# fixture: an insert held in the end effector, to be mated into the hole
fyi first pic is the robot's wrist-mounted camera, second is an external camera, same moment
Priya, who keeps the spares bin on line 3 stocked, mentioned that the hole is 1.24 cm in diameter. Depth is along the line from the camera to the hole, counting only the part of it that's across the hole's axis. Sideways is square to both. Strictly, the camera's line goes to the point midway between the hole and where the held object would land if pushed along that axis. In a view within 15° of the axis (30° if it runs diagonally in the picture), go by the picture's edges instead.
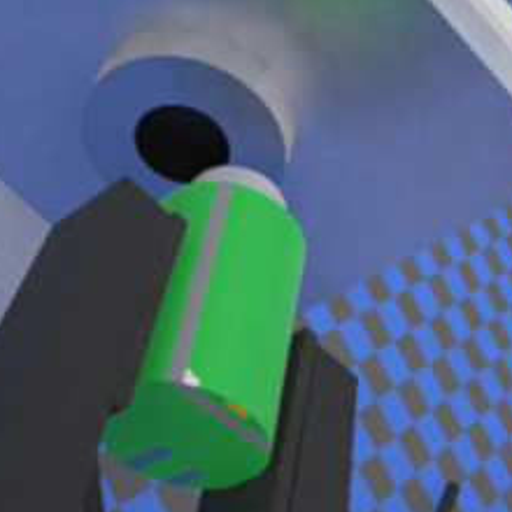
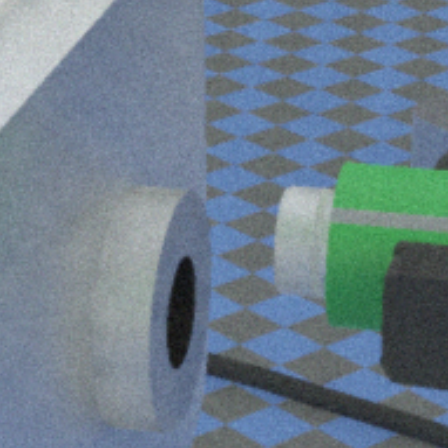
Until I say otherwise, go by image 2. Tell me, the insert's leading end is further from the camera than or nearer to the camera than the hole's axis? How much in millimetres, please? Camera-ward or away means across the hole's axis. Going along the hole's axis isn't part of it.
further, 2.0 mm
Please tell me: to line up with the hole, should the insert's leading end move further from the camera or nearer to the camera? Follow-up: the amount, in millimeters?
nearer, 2.0 mm
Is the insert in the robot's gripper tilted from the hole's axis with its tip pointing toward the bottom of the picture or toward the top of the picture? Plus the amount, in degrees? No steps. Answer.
down, 1°
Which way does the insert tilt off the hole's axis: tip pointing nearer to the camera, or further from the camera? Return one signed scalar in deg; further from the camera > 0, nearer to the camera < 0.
-2
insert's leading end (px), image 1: x=237, y=203
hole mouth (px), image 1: x=181, y=145
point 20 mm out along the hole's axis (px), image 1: x=139, y=258
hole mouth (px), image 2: x=181, y=312
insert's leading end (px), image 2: x=283, y=239
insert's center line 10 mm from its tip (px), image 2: x=375, y=248
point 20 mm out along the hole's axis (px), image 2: x=364, y=331
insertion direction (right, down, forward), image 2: [-0.97, -0.12, 0.20]
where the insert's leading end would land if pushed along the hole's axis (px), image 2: x=194, y=231
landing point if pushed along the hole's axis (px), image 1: x=253, y=149
